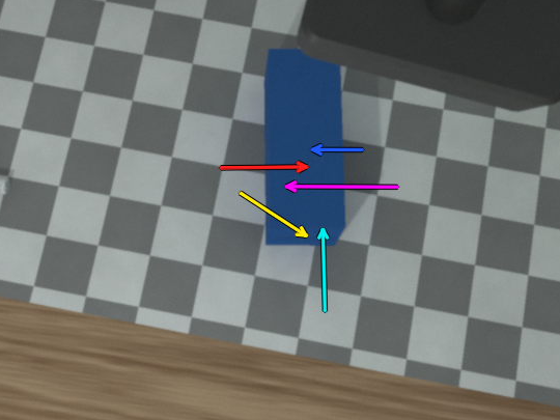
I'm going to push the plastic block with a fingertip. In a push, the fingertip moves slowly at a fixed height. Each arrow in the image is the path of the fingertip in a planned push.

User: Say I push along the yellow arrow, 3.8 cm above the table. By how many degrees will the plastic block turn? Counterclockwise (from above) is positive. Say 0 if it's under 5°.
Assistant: 19
